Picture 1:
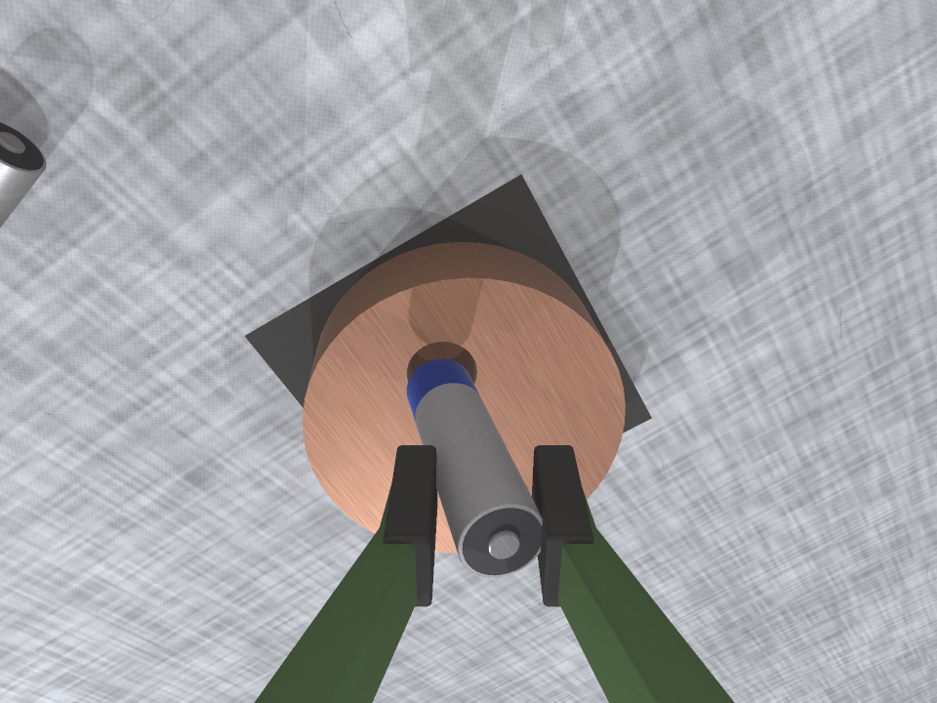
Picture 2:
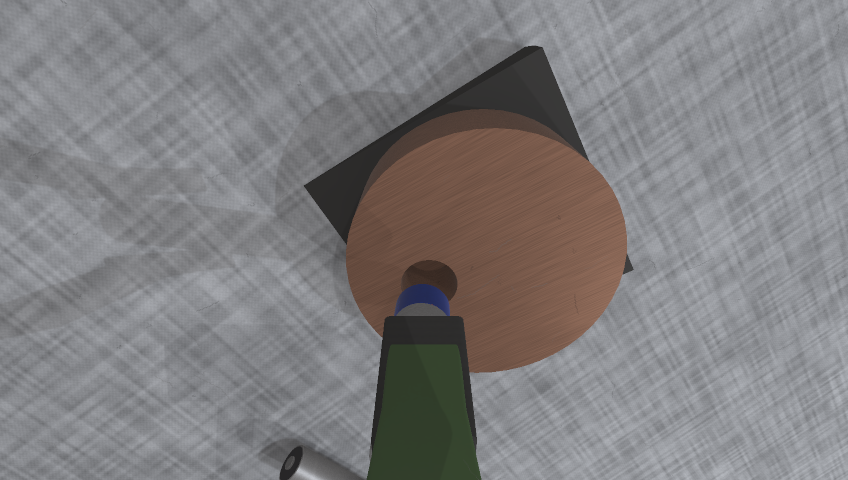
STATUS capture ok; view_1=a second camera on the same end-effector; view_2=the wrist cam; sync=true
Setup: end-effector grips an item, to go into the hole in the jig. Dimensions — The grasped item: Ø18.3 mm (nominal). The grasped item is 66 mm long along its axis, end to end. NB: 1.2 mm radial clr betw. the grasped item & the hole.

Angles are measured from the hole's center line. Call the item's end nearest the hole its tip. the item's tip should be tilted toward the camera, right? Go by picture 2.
yes
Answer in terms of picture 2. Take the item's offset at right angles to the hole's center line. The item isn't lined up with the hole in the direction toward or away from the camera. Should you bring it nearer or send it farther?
Nearer
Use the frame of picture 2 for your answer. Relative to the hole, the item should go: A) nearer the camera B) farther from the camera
A
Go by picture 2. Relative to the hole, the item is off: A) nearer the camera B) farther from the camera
B
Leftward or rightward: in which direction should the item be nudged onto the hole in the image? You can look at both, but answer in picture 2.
Rightward
